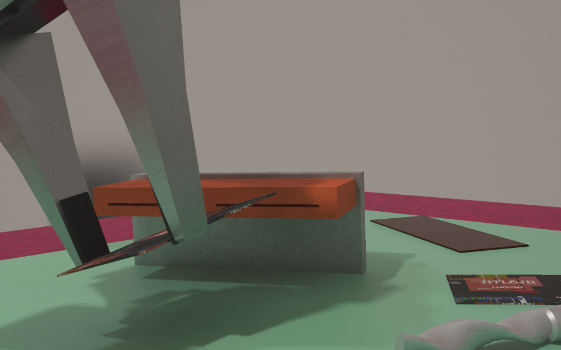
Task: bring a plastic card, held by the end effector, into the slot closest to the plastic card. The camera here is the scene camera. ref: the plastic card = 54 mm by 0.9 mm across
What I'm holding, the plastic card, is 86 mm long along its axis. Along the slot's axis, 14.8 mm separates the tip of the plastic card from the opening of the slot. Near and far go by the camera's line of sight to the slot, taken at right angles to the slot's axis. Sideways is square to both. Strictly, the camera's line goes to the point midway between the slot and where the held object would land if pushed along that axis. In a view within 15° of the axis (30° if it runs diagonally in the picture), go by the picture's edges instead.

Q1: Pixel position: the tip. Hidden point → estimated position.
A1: [234, 205]
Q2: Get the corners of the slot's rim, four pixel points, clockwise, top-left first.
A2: [217, 203], [317, 204], [317, 207], [217, 206]
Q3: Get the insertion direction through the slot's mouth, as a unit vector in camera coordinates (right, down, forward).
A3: [0.30, -0.09, 0.95]
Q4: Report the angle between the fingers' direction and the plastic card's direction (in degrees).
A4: 90°
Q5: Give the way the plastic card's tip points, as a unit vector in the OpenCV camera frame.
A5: [0.56, -0.23, 0.80]
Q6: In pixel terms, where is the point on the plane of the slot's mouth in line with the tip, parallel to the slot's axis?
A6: [245, 201]
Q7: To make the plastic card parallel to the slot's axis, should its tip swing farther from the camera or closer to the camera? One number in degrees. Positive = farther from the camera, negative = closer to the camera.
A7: 19
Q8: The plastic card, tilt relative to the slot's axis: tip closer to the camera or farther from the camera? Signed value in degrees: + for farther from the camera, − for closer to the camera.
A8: -19
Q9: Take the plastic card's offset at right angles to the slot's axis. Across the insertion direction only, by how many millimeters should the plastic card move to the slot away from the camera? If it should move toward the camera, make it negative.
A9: -9.7 mm
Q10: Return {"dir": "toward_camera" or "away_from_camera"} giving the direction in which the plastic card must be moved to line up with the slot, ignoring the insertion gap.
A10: {"dir": "toward_camera"}
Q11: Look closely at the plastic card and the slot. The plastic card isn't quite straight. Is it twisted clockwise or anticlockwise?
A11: anticlockwise
